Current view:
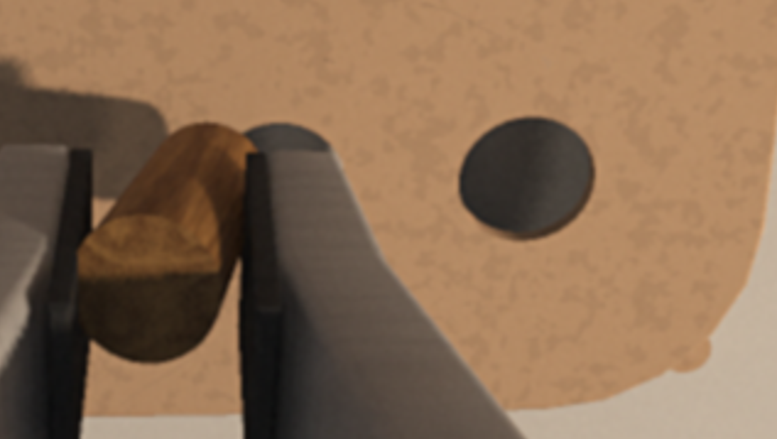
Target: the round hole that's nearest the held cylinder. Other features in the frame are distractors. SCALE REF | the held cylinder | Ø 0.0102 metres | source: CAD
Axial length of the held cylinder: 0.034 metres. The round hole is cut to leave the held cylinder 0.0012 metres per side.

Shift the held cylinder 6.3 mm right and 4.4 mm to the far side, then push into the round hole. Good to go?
Not yet. Swing the held cylinder's back end 7° right and 11° to the far side, pivoting on its tip. Then make that move, and slide it straight in.
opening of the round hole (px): [277, 185]
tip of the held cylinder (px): [207, 178]
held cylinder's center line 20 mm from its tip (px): [174, 237]
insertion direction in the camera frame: [0.02, -0.36, 0.93]
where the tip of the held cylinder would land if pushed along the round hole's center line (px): [206, 147]
